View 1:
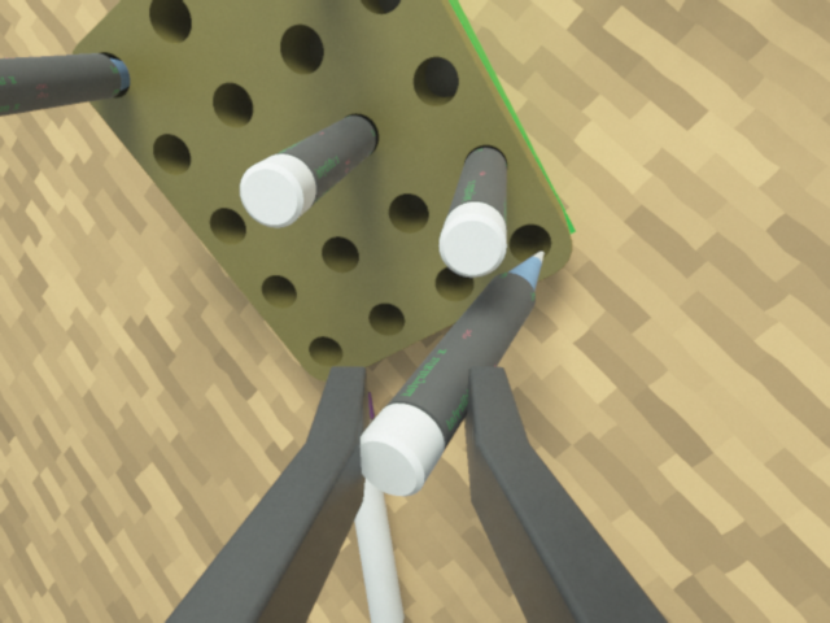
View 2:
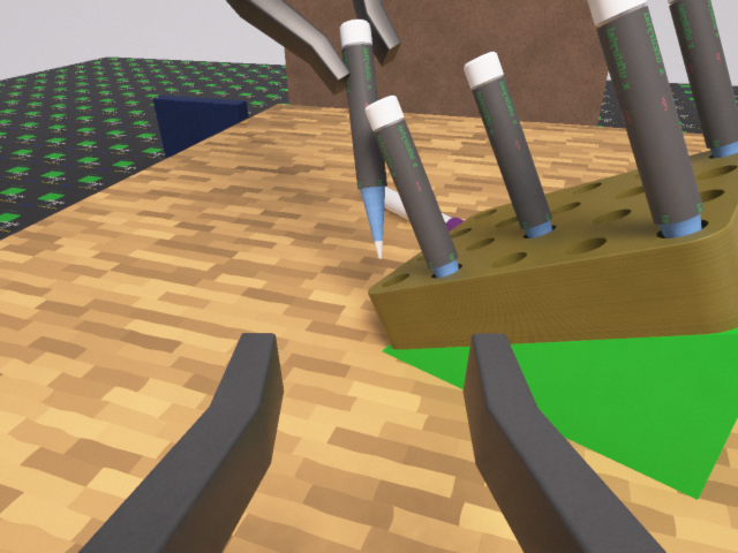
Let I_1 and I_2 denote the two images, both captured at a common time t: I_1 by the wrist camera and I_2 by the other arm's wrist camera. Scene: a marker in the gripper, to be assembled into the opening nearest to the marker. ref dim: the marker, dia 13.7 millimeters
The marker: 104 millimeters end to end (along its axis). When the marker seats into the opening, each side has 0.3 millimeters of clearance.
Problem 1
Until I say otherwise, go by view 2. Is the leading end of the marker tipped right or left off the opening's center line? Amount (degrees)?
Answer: left, 17°
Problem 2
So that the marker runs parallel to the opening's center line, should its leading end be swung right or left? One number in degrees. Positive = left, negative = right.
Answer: -17
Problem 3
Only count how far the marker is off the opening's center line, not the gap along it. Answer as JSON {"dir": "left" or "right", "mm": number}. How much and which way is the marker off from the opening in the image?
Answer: {"dir": "left", "mm": 2.6}
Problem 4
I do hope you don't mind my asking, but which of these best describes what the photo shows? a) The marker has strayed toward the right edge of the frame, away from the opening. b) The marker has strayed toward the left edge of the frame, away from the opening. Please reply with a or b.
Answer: b
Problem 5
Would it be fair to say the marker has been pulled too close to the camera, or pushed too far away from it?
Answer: pulled
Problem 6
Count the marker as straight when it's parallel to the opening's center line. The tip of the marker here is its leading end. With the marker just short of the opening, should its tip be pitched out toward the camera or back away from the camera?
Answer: Back away from the camera
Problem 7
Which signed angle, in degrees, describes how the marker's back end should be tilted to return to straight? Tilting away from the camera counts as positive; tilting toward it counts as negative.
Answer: -6°
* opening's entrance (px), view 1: x=530, y=243
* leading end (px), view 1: x=541, y=253
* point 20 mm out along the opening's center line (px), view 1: x=532, y=265
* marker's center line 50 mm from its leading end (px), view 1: x=489, y=325
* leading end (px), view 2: x=380, y=258
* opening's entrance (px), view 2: x=395, y=280
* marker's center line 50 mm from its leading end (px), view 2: x=368, y=148
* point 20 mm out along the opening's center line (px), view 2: x=379, y=241
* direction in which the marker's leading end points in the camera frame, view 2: [0.11, 0.99, 0.12]
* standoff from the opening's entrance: 12.8 mm
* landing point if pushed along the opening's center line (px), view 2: x=390, y=283
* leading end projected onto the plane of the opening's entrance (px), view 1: x=539, y=240
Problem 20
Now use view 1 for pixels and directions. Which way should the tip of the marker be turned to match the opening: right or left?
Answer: Left
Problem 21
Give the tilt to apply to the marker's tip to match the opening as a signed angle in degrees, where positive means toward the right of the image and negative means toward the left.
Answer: -17°
